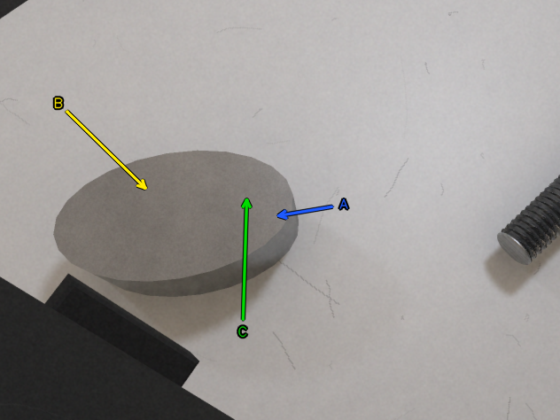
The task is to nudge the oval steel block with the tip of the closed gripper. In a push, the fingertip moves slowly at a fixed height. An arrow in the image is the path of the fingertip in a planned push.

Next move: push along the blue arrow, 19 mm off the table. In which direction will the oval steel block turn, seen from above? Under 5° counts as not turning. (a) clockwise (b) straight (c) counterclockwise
b
